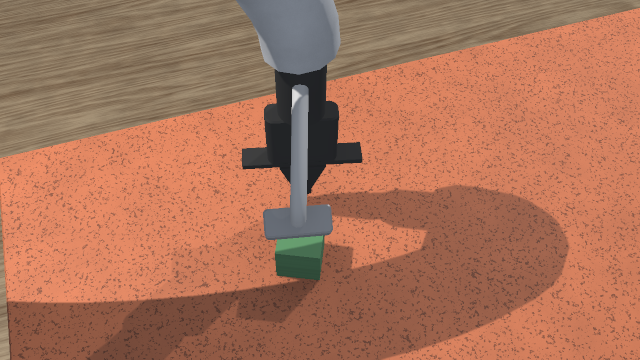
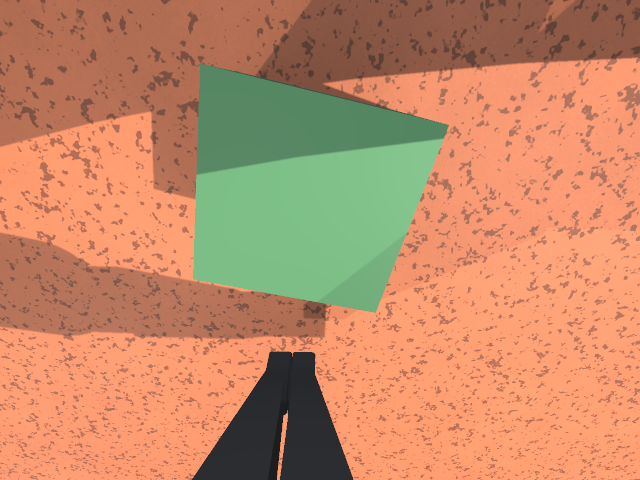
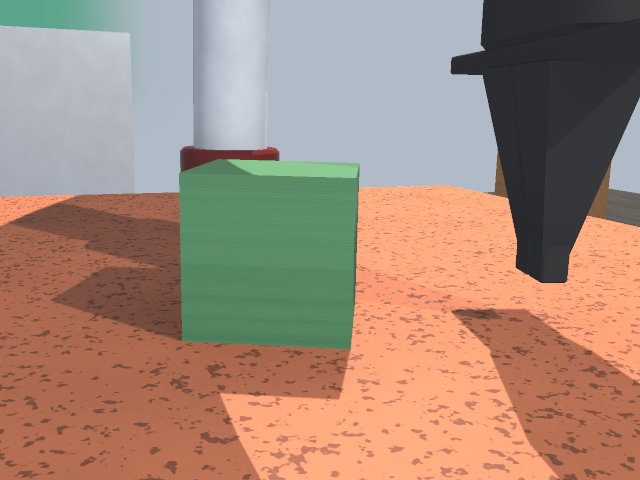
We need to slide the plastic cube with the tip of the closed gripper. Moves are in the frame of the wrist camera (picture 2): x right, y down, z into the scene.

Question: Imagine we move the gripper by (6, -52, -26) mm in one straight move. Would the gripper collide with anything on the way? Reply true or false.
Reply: true

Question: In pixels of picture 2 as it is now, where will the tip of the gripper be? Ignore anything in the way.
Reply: (302, 226)

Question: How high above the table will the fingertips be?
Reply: 14 mm

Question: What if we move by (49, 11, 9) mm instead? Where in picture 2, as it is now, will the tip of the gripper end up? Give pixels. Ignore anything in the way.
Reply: (406, 375)
